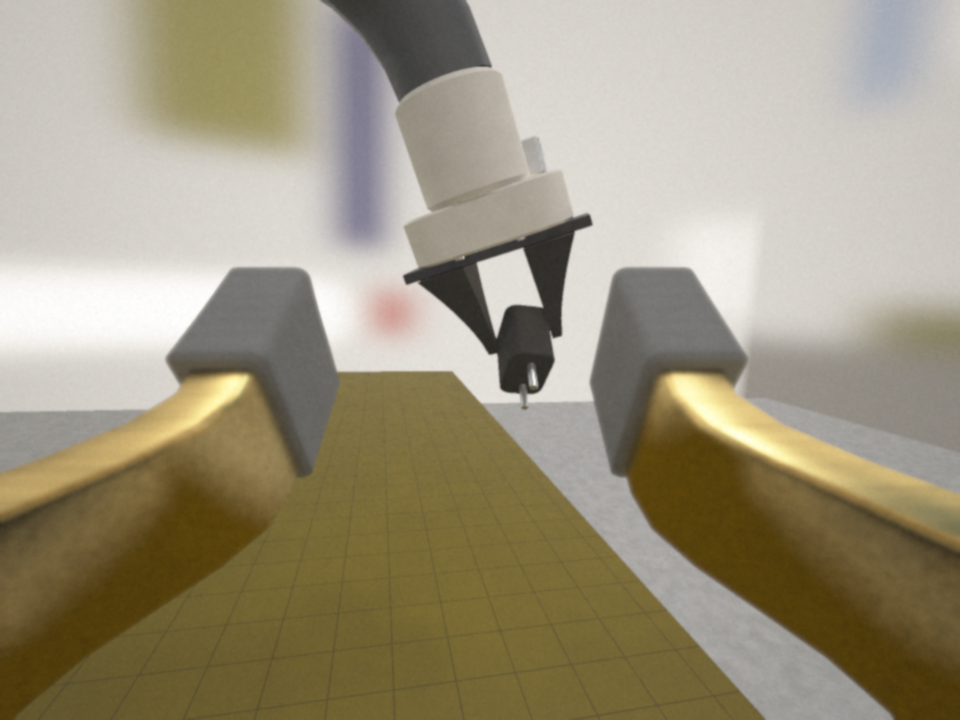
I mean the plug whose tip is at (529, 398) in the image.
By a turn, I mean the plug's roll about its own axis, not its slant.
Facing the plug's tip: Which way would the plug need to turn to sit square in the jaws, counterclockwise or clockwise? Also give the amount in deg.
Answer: counterclockwise, 31°
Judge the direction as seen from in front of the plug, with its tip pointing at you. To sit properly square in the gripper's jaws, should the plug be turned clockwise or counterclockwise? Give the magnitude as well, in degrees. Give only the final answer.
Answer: counterclockwise, 31°
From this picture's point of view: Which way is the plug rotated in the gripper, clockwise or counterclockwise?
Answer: clockwise
